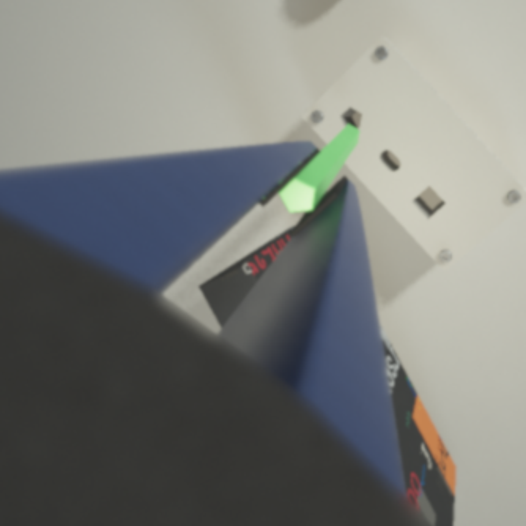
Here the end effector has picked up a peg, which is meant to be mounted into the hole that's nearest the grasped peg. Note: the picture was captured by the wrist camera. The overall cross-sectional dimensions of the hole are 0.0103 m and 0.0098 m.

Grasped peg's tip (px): [350, 134]
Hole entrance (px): [351, 118]
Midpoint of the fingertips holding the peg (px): [313, 181]
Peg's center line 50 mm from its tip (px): [326, 162]
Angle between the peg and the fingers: 0°
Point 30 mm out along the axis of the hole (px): [330, 120]
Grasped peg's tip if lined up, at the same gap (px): [343, 119]
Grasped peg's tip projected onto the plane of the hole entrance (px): [357, 133]
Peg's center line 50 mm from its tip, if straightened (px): [305, 143]
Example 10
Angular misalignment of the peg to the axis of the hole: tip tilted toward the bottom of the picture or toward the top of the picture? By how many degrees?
Up, 8°
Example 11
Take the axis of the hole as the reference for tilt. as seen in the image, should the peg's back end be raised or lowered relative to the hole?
it should be raised.
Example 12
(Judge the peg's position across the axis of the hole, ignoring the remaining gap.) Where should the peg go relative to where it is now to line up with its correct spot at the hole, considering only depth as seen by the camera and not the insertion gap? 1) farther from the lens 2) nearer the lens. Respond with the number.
1
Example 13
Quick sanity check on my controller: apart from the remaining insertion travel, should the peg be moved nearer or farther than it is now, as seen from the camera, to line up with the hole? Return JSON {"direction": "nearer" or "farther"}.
{"direction": "farther"}
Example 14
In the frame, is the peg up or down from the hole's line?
It's down from the line in the frame.
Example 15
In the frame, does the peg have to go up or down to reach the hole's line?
It has to go up in the frame.
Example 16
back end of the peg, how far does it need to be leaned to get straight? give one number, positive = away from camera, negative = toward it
+6°
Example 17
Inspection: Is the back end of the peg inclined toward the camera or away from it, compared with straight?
The back end is inclined 6° toward the camera.
